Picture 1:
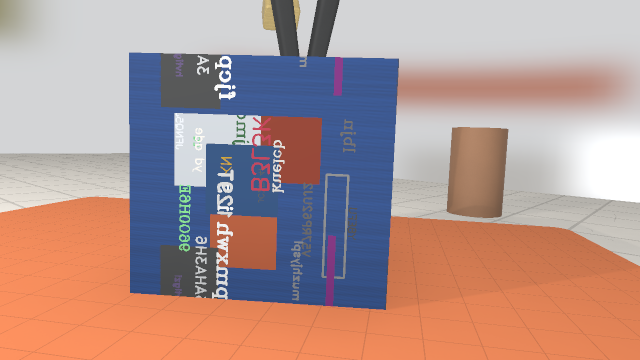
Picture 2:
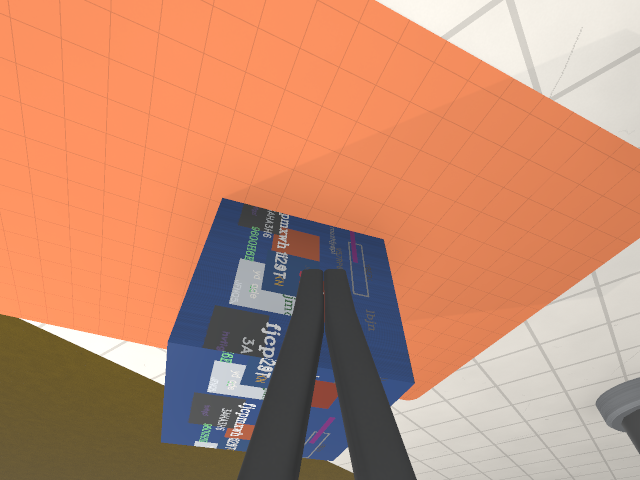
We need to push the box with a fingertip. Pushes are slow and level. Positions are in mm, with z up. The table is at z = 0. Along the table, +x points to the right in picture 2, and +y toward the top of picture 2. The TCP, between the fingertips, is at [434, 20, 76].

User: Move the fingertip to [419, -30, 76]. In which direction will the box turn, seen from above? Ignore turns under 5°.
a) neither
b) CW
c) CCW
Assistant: a
